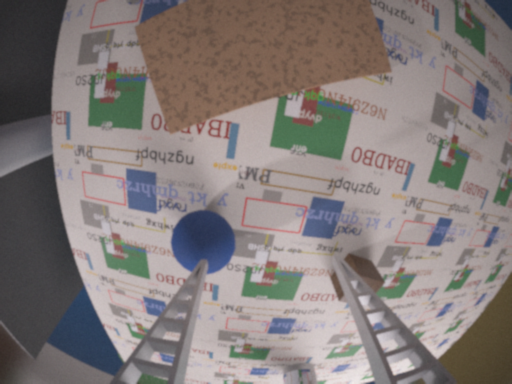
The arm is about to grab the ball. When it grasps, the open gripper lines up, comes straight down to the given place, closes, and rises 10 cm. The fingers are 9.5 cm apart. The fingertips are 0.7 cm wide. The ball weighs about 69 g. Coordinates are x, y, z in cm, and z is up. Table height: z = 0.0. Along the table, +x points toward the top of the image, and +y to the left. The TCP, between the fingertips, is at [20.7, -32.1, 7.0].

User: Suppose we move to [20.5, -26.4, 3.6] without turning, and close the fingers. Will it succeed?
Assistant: Yes.

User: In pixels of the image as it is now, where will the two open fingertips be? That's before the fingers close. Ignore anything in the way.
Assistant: [155, 237] and [257, 238]

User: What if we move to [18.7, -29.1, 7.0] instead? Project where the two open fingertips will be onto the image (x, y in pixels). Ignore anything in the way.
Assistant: [175, 279] and [291, 280]

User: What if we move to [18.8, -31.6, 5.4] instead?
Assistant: [208, 267] and [318, 264]

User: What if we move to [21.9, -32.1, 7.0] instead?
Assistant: [205, 251] and [335, 247]

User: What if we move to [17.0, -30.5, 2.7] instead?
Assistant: [203, 263] and [298, 261]
